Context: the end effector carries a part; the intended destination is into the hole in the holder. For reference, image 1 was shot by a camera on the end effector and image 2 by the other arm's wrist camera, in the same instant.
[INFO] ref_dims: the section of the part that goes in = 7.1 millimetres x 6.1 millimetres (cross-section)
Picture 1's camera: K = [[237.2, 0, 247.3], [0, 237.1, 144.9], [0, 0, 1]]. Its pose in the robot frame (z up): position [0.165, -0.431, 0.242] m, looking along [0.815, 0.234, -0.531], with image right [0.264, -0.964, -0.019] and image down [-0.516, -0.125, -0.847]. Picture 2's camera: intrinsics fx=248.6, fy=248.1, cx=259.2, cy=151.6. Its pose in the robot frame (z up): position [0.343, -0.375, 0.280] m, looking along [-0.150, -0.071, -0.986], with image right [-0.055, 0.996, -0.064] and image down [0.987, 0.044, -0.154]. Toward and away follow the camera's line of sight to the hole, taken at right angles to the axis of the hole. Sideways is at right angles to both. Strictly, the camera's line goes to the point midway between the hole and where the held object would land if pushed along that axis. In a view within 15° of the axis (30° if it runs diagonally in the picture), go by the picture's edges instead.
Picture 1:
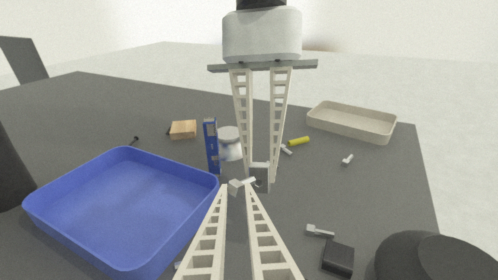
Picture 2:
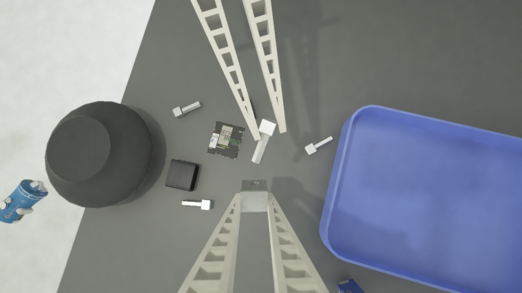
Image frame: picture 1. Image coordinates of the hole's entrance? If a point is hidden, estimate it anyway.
[258, 183]
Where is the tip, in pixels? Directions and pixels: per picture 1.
[252, 179]
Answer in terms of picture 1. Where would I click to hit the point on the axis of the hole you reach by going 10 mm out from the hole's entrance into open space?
[256, 186]
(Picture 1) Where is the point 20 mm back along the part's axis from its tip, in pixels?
[240, 185]
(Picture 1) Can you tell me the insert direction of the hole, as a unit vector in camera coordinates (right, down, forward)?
[0.21, -0.21, 0.95]
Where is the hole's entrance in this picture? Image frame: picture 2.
[254, 183]
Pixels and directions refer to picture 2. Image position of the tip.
[256, 161]
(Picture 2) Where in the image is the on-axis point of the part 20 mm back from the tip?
[265, 136]
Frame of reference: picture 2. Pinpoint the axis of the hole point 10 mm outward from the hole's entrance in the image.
[253, 171]
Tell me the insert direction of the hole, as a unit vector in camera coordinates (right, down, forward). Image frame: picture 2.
[0.01, 0.98, 0.18]
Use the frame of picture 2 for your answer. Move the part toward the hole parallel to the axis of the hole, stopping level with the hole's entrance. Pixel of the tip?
[256, 187]
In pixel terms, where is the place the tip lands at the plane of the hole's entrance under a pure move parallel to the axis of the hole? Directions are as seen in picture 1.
[256, 172]
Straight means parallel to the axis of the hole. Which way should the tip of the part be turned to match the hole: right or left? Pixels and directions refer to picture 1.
Left
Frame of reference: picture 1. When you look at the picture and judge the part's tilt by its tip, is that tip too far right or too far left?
The tip is too far right.
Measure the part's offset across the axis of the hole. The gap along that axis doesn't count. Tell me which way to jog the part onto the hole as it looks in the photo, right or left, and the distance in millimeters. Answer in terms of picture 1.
Right, 6.2 millimeters
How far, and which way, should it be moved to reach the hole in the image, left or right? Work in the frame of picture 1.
6.2 mm right
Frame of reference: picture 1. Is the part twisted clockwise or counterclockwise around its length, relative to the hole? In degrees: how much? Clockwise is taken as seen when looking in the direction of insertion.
Unclear from this view: somewhere between 39 deg clockwise and 3 deg clockwise. I'd look again from closer, or from another side.
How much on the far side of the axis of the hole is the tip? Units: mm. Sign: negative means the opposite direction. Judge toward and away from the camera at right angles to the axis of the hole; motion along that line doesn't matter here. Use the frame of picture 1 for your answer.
-8.5
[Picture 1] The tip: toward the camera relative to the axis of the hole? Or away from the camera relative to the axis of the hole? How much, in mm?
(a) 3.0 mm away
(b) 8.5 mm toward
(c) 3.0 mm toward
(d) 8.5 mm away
b
